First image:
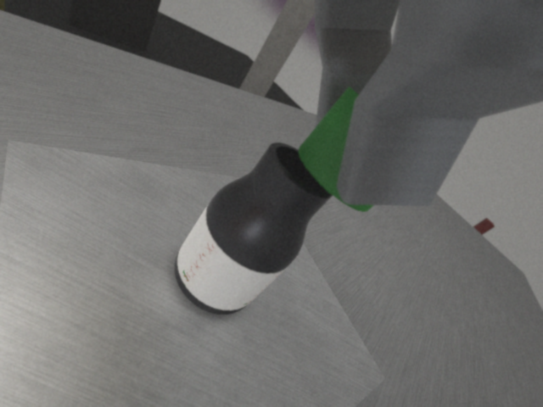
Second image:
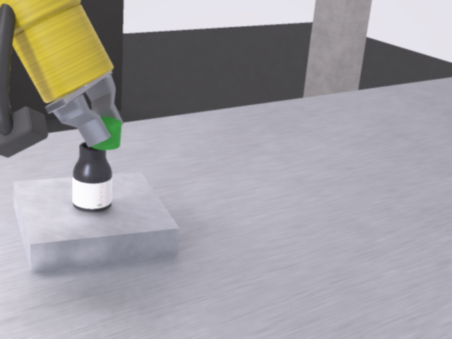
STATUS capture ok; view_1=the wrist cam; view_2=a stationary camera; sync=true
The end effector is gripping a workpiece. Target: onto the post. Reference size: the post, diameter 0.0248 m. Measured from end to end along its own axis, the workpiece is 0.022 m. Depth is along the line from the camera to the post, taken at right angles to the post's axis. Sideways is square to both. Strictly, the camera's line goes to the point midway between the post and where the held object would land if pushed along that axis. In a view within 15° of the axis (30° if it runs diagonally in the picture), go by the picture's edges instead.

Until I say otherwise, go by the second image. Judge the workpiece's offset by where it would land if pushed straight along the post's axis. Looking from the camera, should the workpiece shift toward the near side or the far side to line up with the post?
Far side

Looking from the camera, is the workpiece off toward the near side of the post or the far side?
Near side

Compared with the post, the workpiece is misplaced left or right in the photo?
Right

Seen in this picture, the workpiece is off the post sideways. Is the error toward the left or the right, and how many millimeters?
Toward the right, 10.3 mm

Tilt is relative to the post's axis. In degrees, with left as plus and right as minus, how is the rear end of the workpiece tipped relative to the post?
-3°

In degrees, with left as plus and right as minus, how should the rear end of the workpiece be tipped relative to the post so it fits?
+3°

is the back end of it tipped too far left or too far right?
right
